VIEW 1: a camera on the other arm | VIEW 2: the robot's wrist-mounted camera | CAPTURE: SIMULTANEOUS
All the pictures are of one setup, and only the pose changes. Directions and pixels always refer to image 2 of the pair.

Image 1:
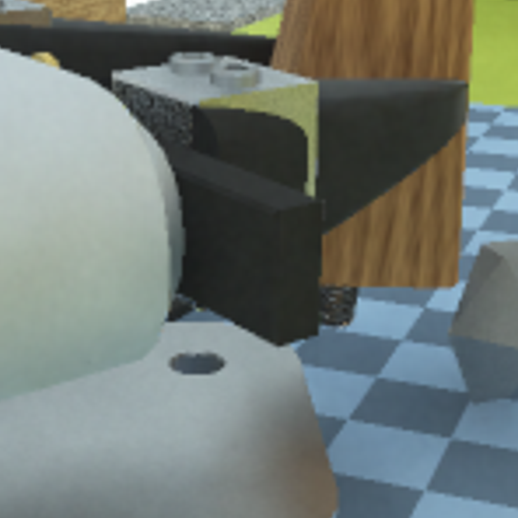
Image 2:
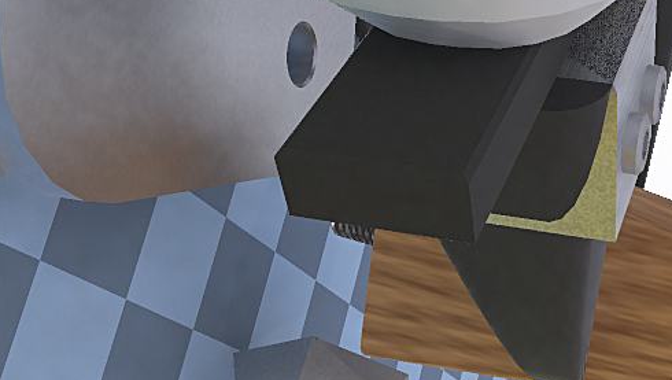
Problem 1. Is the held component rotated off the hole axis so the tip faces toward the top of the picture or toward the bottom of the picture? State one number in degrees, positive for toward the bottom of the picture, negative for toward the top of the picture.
-5

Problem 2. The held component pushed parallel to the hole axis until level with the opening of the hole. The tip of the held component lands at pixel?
[338, 212]

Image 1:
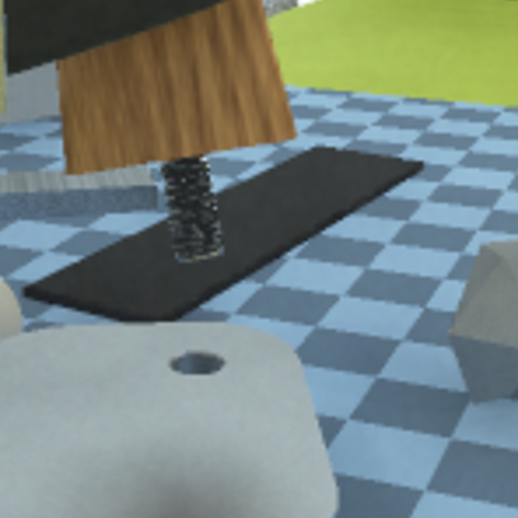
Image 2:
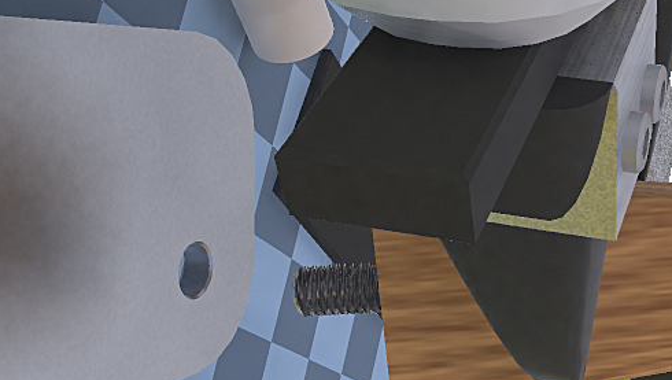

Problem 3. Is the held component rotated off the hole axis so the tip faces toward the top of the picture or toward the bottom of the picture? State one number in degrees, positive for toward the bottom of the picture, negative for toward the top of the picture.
10

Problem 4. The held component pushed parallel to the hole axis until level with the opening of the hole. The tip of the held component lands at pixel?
[187, 276]

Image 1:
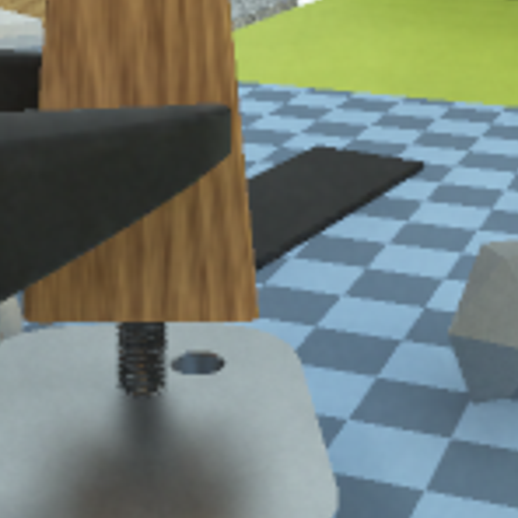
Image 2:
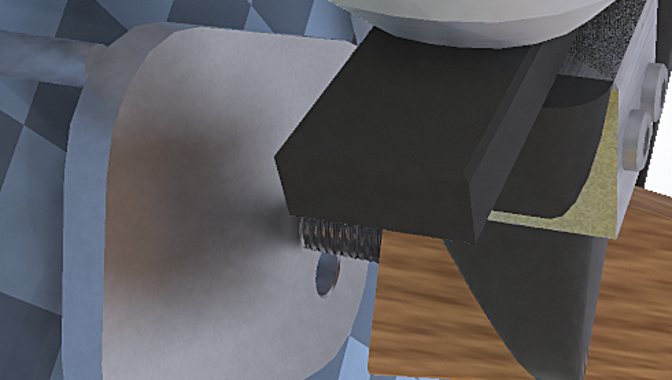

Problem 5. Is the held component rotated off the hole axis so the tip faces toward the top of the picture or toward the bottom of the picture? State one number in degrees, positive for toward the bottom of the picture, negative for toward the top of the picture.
-1

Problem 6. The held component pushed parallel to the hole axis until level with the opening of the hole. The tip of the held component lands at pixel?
[305, 223]

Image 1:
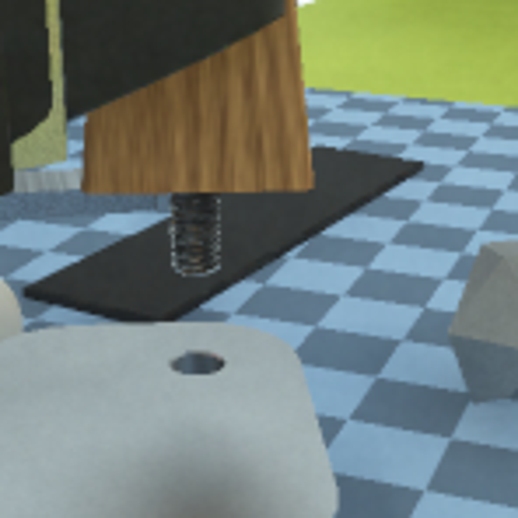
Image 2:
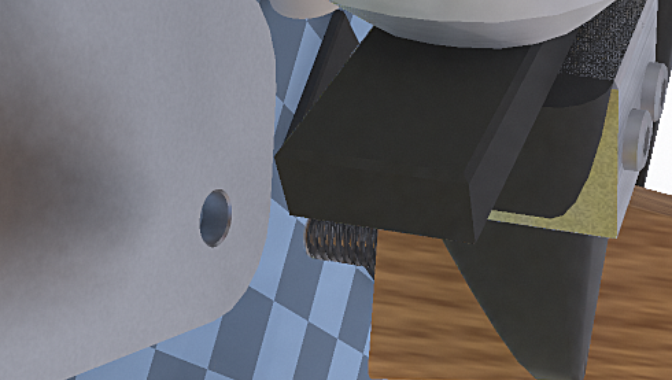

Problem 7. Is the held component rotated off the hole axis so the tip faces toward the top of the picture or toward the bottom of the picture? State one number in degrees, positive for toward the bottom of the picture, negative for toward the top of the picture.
0

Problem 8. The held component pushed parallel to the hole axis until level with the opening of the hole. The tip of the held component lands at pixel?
[216, 218]

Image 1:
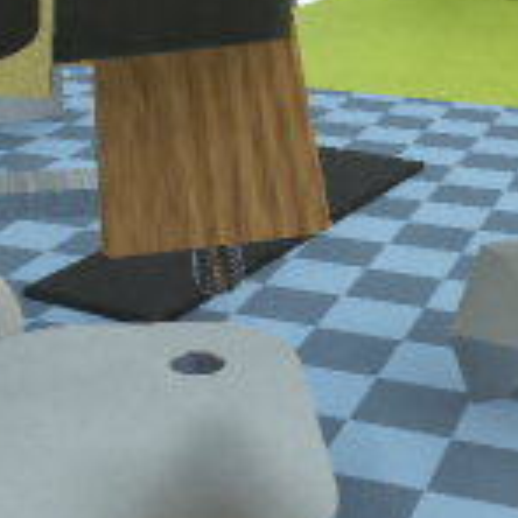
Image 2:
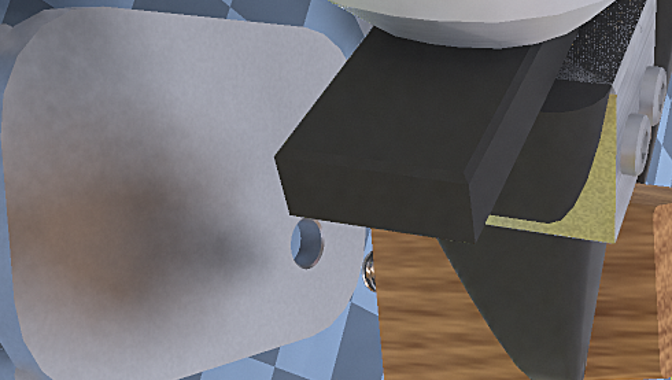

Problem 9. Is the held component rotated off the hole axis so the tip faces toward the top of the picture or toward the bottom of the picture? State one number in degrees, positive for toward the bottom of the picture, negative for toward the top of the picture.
3

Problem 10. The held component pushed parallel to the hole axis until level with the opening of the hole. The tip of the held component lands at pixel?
[313, 263]
